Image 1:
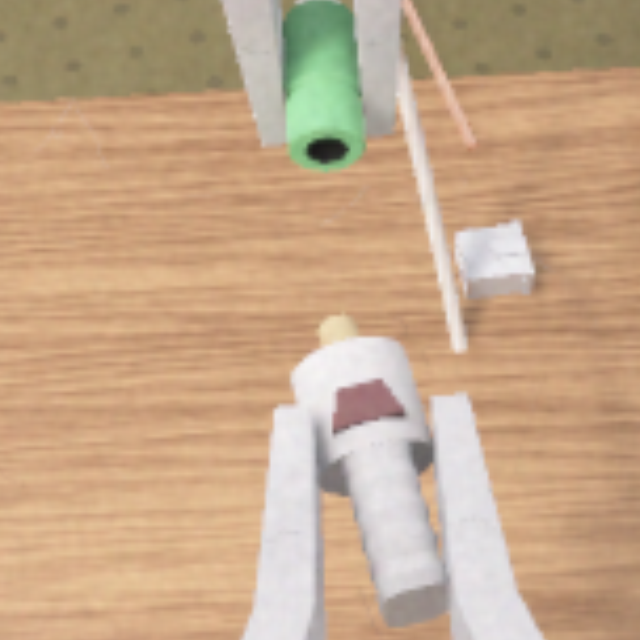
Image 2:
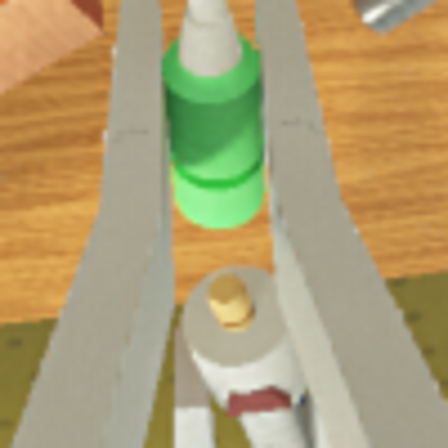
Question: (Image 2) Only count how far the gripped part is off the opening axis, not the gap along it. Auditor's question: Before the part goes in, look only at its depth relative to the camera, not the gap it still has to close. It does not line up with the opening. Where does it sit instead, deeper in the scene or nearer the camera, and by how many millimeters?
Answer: Deeper in the scene, 3.2 mm

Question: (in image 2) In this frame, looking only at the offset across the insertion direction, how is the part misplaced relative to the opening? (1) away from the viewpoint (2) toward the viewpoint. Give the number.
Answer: 1

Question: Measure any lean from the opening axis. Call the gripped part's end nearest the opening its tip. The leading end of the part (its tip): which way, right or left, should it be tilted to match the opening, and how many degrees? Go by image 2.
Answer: Right, 11.0°

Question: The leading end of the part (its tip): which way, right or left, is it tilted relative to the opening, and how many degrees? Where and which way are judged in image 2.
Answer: Left, 11.0°
